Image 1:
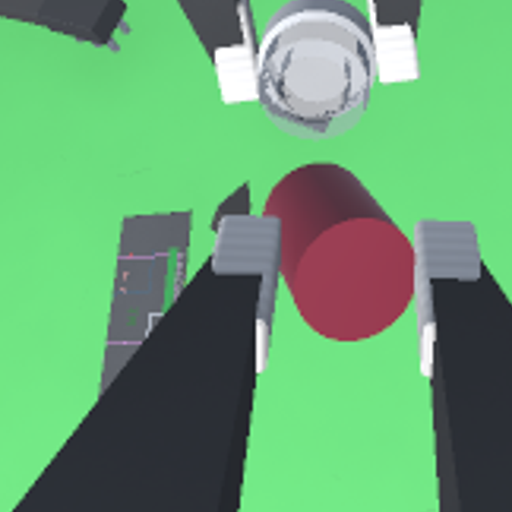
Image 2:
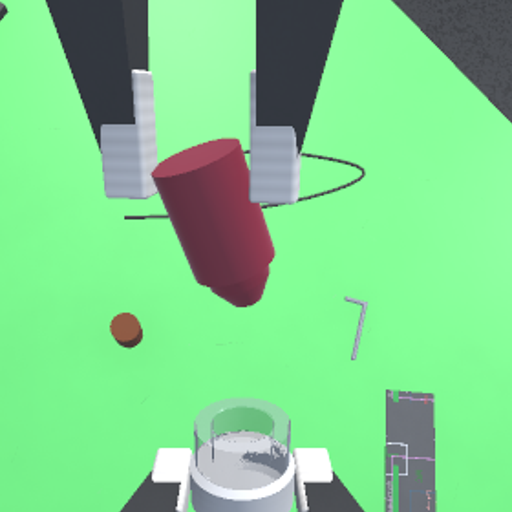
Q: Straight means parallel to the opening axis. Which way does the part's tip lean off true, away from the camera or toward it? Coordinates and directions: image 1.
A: Away
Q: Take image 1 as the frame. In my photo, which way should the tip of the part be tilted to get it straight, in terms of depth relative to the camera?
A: Toward the camera
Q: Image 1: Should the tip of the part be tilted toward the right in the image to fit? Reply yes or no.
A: yes
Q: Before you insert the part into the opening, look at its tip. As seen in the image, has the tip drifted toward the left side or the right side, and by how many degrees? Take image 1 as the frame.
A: The left side, 15 degrees
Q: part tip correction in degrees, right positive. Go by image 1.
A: 15
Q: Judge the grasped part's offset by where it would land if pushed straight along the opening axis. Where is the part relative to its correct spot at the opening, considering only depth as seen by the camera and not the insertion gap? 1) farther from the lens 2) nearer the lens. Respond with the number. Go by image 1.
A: 1
